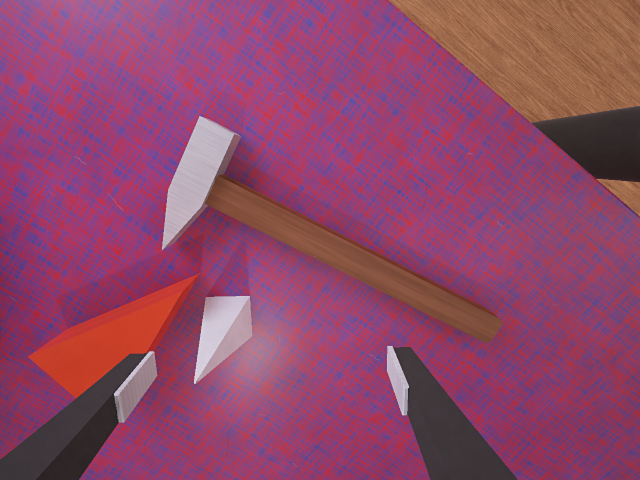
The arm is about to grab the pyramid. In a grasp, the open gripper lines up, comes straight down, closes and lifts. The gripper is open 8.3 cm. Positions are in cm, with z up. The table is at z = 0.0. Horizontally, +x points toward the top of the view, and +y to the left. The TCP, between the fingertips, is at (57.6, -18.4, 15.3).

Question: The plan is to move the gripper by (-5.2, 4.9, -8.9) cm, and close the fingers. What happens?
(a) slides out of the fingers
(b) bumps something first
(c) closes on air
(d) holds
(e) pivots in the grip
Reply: d

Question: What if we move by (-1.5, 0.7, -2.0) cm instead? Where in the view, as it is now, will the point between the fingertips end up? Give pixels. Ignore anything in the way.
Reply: (261, 367)

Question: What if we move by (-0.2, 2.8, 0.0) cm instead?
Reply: (195, 367)

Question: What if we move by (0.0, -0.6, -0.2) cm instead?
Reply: (289, 356)

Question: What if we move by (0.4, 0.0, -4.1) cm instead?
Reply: (282, 305)
